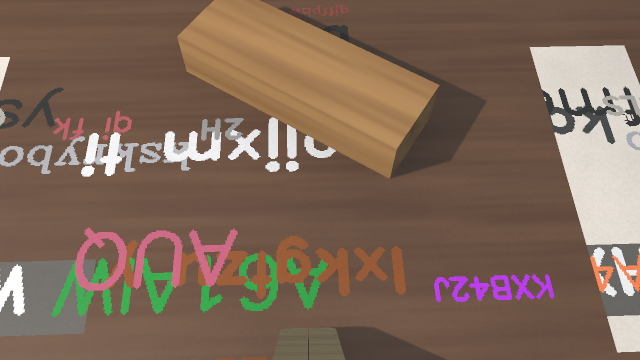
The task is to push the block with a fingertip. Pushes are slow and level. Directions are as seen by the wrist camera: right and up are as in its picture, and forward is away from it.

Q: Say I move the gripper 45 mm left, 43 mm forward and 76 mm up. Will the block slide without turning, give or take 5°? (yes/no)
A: yes
